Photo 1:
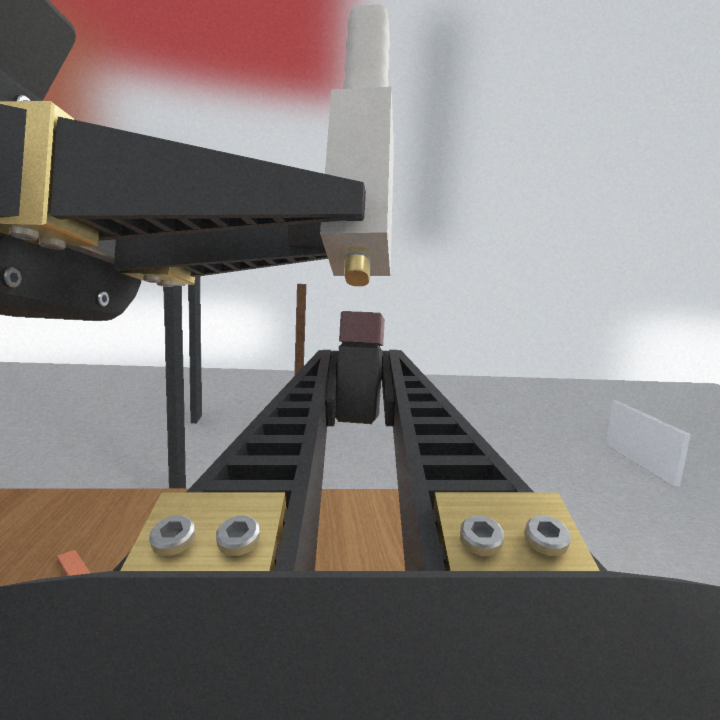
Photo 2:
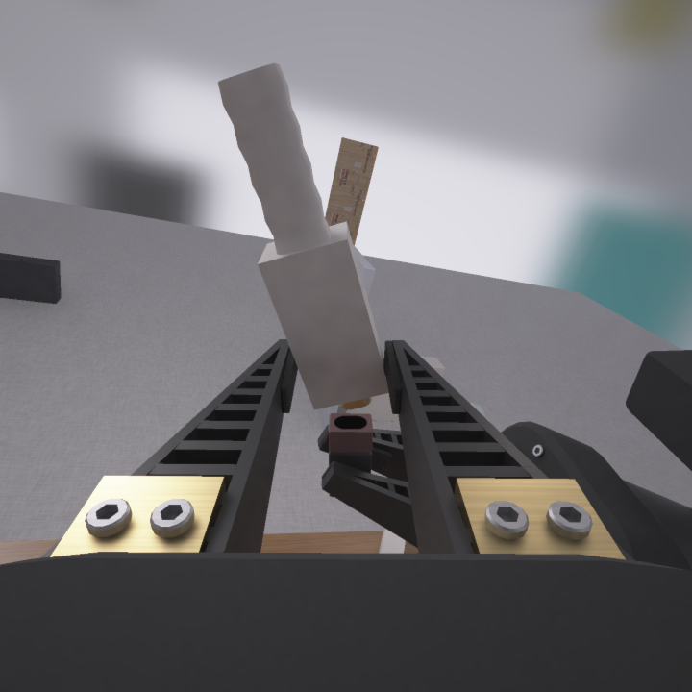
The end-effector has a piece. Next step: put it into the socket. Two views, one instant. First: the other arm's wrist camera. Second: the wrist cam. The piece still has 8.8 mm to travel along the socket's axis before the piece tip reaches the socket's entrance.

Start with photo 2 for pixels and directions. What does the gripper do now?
Swing the piece's rear end 16 degrees right and 3 degrees farther from the camera, pivoting on its leading end. Move the piece 2 mm left and 2 mm farther from the camera. Then push it straight in.
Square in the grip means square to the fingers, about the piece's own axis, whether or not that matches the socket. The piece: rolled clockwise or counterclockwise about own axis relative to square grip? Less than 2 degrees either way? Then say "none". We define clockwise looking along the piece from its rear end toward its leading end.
none
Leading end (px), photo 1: (356, 278)
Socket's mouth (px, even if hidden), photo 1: (363, 314)
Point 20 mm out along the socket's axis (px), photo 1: (368, 236)
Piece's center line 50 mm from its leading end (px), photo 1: (364, 119)
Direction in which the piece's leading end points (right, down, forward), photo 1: [-0.04, 0.95, -0.30]
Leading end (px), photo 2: (356, 402)
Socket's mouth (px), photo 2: (350, 422)
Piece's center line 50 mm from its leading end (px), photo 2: (303, 240)
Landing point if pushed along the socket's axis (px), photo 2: (356, 426)
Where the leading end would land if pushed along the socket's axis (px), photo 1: (354, 313)
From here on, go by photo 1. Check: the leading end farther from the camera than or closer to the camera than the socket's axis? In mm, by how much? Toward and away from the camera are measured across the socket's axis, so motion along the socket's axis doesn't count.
Closer, 1 mm
